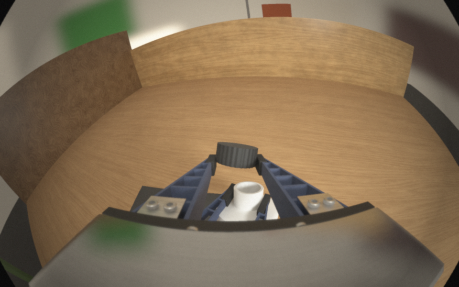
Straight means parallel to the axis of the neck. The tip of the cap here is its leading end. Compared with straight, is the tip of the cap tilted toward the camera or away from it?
The tip is tilted 6° toward the camera.

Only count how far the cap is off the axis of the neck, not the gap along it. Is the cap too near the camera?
Yes

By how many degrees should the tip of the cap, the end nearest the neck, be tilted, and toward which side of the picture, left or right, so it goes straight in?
8° to the right

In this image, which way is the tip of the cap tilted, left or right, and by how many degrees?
Left, 8 degrees

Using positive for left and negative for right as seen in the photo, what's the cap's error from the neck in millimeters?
+13.4 mm

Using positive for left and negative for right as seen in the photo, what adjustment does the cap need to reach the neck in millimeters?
-13.4 mm
